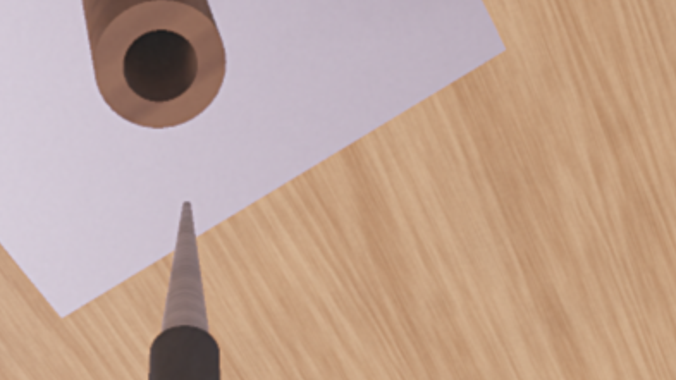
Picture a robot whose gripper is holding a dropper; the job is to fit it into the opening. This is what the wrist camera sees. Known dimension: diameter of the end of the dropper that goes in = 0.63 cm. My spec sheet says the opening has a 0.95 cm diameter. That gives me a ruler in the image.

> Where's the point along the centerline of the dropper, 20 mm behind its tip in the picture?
[185, 289]
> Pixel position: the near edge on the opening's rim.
[151, 30]
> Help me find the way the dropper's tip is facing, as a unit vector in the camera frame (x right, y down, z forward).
[0.00, -0.65, 0.76]
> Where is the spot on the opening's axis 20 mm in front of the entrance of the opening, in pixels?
[178, 133]
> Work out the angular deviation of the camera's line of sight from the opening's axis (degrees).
23
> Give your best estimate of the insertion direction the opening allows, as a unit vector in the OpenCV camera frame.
[-0.13, -0.60, 0.79]
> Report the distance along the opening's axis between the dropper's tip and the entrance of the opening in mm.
0.2 mm
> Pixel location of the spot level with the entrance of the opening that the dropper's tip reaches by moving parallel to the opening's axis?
[186, 204]
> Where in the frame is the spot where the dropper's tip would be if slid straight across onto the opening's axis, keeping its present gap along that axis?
[160, 66]
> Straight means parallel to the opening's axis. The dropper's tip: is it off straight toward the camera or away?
Toward, by 2°.
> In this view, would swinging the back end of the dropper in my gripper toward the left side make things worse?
Yes
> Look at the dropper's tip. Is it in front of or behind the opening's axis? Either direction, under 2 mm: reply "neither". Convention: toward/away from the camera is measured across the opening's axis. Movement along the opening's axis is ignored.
behind
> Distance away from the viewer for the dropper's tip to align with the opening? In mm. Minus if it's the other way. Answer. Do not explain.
-19.6
